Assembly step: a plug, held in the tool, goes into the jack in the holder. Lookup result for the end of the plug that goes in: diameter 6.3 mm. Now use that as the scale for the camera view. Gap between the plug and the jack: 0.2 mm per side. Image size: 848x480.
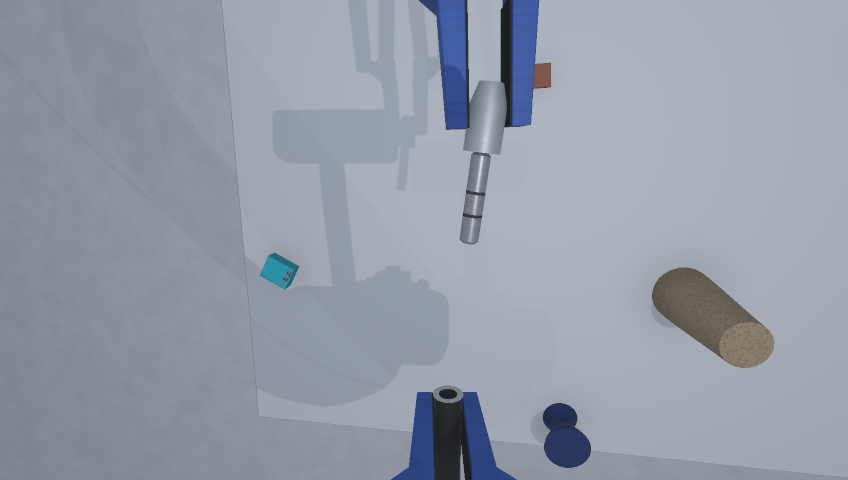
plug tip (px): (468, 242)
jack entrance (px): (448, 393)
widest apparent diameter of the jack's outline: 19 px
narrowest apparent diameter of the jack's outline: 10 px
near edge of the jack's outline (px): (447, 399)
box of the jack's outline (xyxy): [438, 388, 457, 399]
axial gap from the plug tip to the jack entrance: 57.0 mm
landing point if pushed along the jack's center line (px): (464, 394)
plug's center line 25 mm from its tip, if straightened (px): (470, 167)
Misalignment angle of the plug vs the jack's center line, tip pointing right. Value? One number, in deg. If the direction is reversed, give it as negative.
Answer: -7
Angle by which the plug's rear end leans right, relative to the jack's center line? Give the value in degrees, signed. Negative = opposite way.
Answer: 7
